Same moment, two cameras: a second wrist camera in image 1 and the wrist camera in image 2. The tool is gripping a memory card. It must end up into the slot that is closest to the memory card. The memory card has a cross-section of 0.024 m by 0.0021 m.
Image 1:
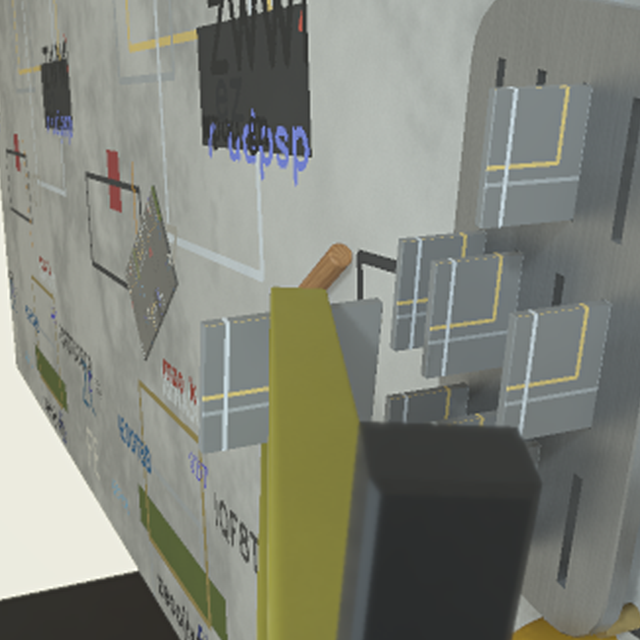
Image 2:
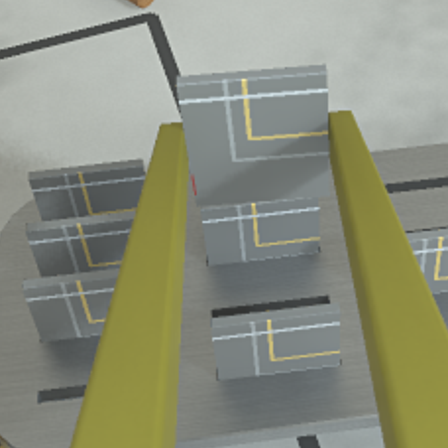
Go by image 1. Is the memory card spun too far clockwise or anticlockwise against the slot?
clockwise
